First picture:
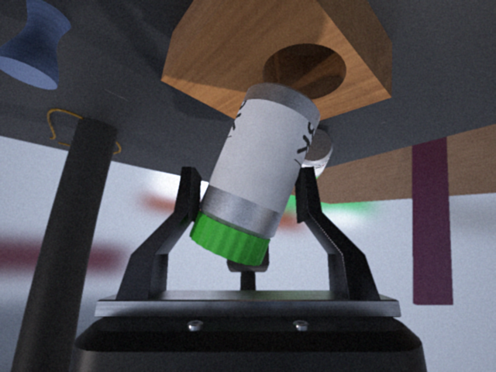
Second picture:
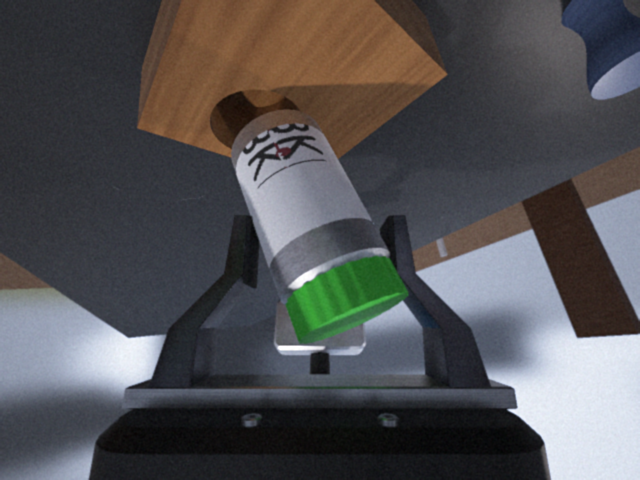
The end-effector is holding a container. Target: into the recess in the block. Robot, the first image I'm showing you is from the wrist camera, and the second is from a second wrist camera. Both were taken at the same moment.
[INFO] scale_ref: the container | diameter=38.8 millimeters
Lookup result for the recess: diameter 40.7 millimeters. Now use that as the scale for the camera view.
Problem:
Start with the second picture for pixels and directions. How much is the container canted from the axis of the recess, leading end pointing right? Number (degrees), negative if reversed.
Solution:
-13.4
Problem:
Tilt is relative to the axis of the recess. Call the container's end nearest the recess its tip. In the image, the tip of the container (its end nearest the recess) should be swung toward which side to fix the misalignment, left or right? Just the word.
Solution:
right
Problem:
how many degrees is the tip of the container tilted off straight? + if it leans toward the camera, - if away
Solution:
-8.4°
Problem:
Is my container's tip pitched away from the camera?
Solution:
Yes.
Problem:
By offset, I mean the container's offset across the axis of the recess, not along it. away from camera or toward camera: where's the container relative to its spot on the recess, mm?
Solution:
toward camera, 4.0 mm
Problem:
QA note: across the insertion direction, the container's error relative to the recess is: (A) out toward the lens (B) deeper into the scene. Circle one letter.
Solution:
A
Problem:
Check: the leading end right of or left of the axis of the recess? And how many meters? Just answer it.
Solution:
right, 0.0070 m
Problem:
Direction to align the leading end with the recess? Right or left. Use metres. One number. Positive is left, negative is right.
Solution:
0.0070
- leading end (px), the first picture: [283, 104]
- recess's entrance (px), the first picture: [302, 76]
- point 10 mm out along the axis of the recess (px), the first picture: [300, 94]
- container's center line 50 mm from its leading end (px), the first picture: [246, 196]
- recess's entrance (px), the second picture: [258, 126]
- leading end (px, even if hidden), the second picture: [276, 147]
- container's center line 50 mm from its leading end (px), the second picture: [322, 247]
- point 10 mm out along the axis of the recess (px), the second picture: [260, 145]
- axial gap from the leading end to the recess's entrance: 0.0144 m
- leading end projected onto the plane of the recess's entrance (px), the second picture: [273, 119]
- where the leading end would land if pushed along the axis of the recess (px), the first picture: [286, 79]
